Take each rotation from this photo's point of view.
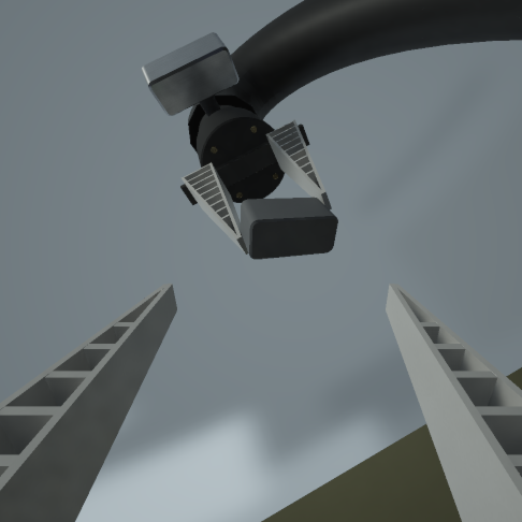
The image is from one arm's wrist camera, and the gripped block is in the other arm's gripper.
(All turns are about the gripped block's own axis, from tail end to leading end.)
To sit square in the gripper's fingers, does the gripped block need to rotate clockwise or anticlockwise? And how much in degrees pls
28° anticlockwise
